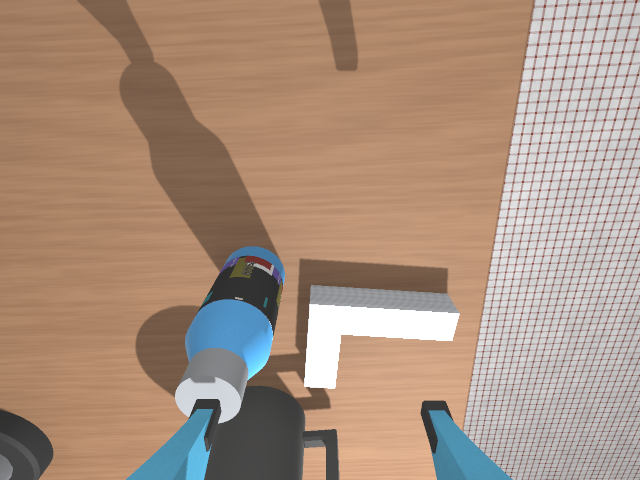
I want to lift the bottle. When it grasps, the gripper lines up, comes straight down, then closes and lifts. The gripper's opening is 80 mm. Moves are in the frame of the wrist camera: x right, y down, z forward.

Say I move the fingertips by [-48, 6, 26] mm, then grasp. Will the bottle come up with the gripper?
Yes

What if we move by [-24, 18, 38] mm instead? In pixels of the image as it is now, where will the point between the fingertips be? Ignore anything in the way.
[273, 404]

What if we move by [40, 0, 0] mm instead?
[421, 406]

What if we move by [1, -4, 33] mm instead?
[323, 366]

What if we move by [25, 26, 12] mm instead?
[379, 452]
